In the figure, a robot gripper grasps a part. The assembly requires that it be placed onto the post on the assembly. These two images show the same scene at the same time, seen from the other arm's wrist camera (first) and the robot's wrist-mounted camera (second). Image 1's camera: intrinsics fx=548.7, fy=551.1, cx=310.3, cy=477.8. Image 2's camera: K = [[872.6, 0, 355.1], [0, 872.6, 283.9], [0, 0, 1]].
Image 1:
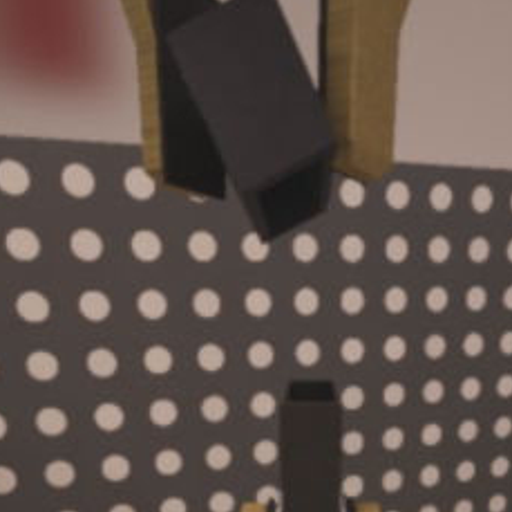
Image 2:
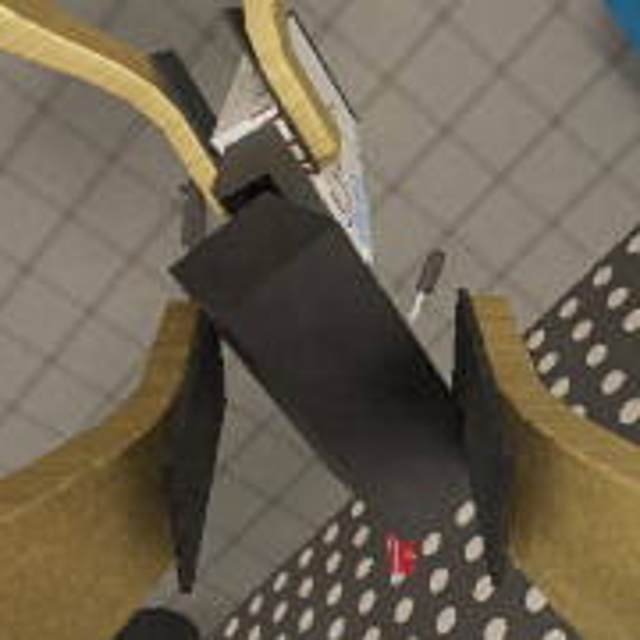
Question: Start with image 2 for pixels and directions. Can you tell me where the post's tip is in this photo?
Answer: (291,257)

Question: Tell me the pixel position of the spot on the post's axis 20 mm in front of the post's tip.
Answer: (286,325)

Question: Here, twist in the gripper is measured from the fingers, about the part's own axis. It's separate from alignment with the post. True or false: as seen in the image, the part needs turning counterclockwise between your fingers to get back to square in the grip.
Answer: False

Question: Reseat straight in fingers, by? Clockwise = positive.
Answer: +33°

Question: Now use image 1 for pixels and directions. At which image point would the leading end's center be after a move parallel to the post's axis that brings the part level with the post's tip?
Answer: (294,390)

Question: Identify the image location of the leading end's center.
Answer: (293,204)

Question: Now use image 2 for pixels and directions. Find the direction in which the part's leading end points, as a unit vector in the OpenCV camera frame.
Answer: [-0.44, -0.24, 0.86]

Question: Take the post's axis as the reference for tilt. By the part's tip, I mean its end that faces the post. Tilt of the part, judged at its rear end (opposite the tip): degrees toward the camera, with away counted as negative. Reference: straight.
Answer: 13°

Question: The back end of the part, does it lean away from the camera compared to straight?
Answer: No

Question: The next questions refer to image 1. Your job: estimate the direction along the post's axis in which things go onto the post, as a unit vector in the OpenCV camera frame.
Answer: [0.00, 0.96, 0.29]

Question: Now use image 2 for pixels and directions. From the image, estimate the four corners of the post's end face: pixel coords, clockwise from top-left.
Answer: (209,191), (264,160), (367,317), (315,344)

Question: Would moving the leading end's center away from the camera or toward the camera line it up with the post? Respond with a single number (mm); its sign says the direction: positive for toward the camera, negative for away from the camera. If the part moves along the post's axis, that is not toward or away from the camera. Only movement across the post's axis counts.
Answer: -2.5

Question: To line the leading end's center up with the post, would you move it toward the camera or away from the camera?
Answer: Away

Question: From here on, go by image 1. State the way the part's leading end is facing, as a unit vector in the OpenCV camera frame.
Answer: [0.44, 0.87, 0.21]

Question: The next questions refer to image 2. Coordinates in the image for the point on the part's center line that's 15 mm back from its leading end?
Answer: (357,383)

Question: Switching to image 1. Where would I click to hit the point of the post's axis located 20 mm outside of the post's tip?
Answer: (310,258)

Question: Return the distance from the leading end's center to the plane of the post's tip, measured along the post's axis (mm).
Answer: 27.3 mm

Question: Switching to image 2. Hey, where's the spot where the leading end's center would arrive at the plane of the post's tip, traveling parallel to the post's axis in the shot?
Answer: (302,241)

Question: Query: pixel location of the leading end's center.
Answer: (298,338)

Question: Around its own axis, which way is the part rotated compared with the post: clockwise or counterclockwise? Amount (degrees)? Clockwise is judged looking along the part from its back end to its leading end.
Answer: Counterclockwise, 1 deg

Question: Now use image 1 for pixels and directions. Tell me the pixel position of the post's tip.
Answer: (310,389)

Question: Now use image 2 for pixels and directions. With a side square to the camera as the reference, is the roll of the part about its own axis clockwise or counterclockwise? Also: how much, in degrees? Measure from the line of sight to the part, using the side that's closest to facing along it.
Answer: Clockwise, 14 deg

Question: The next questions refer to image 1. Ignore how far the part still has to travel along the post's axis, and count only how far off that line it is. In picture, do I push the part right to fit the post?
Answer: Yes

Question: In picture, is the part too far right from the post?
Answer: No
